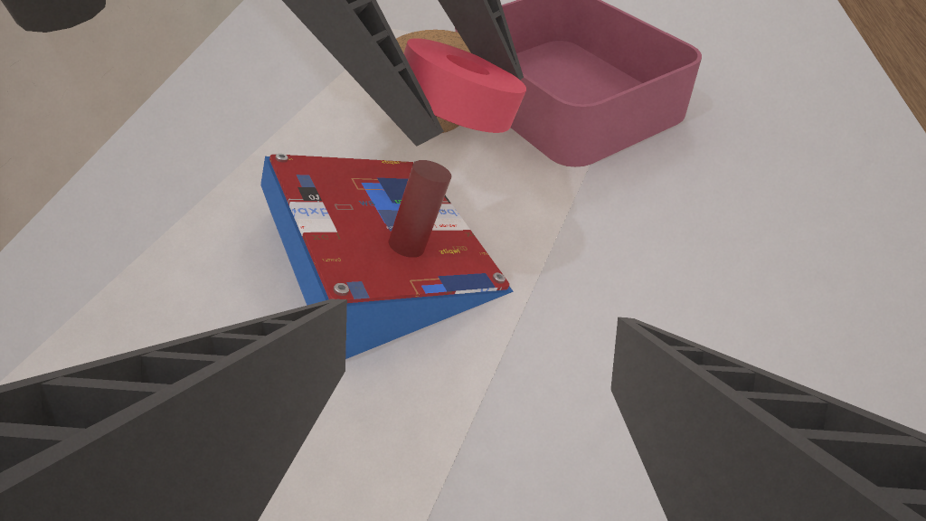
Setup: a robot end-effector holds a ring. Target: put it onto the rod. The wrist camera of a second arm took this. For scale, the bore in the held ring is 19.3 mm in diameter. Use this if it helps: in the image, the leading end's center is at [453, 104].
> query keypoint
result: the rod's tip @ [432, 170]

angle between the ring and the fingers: 53°
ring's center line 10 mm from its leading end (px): [461, 82]
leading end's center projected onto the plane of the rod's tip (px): [430, 171]

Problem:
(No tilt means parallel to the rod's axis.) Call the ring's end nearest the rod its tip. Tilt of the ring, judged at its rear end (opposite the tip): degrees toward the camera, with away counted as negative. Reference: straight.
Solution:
-5°

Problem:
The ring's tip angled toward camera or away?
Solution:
toward
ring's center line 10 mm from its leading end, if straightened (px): [460, 82]

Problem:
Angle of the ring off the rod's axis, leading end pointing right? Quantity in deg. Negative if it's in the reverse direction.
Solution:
-1

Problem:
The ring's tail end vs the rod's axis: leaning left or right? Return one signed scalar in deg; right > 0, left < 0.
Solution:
1
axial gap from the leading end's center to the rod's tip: 34.1 mm
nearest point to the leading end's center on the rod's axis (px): [455, 103]

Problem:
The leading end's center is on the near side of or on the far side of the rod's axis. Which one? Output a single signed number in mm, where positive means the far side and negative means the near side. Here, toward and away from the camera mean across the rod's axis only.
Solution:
-1.5

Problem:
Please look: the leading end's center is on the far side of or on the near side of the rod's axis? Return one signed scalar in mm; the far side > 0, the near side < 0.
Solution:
-1.5
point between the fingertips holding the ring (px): [472, 110]
